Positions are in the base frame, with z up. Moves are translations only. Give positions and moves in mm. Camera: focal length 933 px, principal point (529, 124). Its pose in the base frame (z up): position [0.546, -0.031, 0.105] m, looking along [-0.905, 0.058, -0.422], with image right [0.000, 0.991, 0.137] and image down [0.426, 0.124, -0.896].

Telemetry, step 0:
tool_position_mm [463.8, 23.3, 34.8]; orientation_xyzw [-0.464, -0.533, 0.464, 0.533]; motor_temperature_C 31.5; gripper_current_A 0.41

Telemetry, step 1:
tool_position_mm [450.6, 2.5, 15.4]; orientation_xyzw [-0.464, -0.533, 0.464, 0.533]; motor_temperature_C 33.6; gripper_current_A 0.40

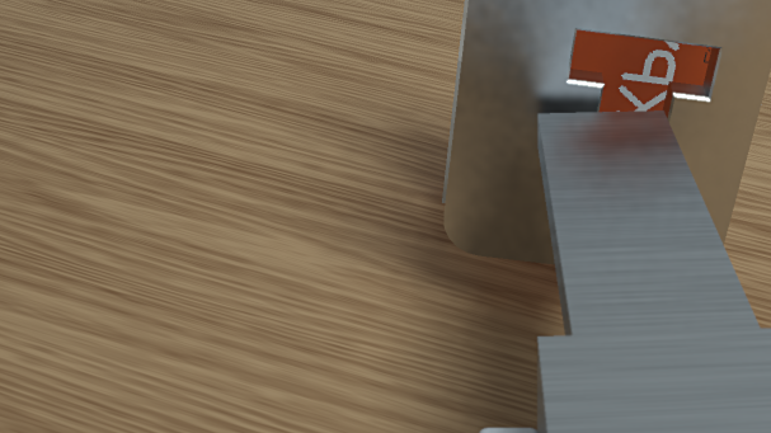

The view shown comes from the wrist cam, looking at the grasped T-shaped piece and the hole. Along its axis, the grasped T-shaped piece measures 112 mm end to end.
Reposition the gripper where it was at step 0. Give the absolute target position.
[463.8, 23.3, 34.8]

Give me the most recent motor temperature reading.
33.6 C

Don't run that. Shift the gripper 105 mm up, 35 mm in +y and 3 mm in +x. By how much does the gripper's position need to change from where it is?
[3.0, 35.0, 105.0]

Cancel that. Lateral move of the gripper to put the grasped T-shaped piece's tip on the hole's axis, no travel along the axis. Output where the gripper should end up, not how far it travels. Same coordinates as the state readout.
[450.6, 8.4, 29.1]
